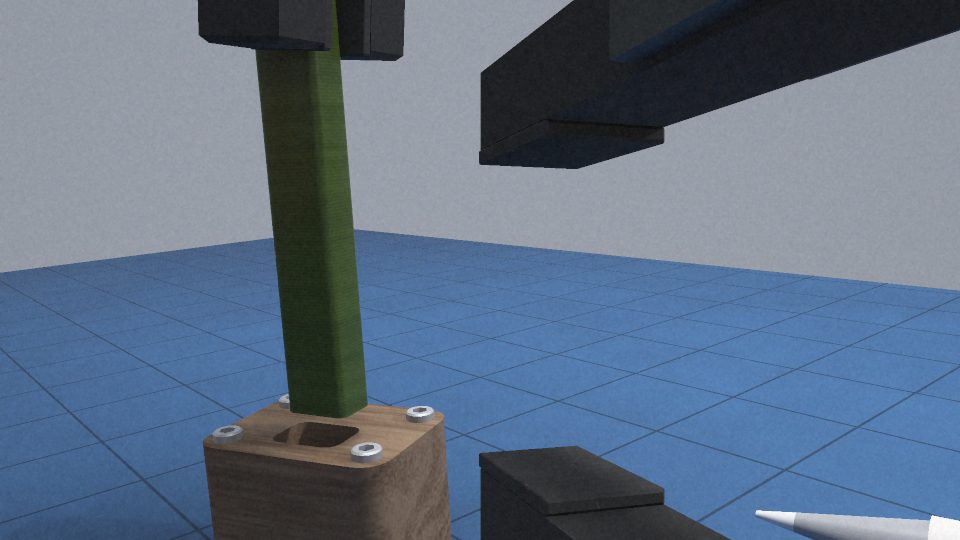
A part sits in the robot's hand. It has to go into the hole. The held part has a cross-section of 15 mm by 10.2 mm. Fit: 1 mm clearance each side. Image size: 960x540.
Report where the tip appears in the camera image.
[329, 407]
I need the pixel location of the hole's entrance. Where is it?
[316, 434]
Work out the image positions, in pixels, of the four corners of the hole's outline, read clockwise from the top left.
[266, 440], [301, 420], [364, 428], [332, 449]
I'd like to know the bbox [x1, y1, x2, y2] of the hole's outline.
[266, 420, 364, 449]
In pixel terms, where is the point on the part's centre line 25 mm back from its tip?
[319, 294]
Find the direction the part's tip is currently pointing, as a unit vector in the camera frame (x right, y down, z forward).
[0.05, 0.98, 0.17]
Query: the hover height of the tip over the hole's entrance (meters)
0.006
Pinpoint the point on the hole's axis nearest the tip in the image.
[313, 406]
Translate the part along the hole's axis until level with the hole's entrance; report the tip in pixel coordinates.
[331, 435]
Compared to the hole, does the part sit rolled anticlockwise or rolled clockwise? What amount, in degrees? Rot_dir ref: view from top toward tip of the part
2 degrees clockwise
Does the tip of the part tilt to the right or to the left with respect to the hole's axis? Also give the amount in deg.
0 degrees
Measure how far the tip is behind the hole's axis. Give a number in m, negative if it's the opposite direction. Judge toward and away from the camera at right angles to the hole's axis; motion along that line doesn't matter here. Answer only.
-0.002
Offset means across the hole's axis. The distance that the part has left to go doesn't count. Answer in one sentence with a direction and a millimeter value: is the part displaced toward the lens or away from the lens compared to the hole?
It is displaced 2 mm toward the lens.
